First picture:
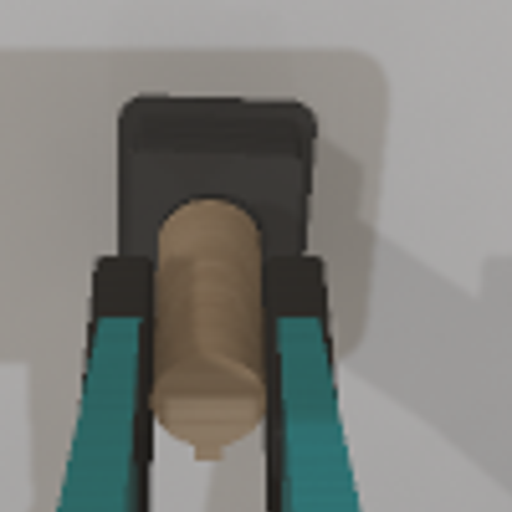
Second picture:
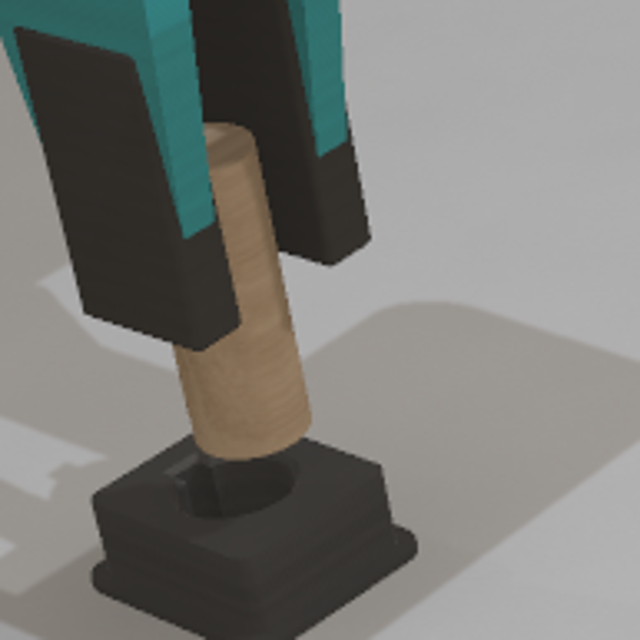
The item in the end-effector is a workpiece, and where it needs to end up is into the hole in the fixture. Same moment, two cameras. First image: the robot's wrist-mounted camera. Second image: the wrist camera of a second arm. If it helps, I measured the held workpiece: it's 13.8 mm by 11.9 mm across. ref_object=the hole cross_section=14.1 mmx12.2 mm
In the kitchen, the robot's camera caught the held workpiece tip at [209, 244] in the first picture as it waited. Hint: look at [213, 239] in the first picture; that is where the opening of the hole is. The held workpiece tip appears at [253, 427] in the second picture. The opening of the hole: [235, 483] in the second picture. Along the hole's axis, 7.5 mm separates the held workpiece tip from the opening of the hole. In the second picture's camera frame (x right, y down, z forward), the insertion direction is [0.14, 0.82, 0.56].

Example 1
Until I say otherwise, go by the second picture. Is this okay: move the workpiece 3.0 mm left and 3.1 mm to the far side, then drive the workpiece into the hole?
No. Roll the workpiece 2° clockwise, as seen from its back end. Then make that move, and guide it straight in.
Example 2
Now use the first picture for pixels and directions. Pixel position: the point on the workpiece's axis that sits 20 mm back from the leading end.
[208, 342]
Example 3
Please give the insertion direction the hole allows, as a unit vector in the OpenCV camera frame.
[0.04, -0.63, 0.78]
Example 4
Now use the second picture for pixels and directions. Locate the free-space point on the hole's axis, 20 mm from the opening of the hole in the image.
[194, 309]
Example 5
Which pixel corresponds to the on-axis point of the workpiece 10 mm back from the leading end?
[234, 340]
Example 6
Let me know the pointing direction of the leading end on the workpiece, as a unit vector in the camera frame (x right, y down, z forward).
[0.13, 0.81, 0.58]
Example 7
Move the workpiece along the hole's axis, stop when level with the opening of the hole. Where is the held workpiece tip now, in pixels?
[268, 491]
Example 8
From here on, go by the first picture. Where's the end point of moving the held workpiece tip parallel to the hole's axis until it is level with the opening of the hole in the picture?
[209, 209]
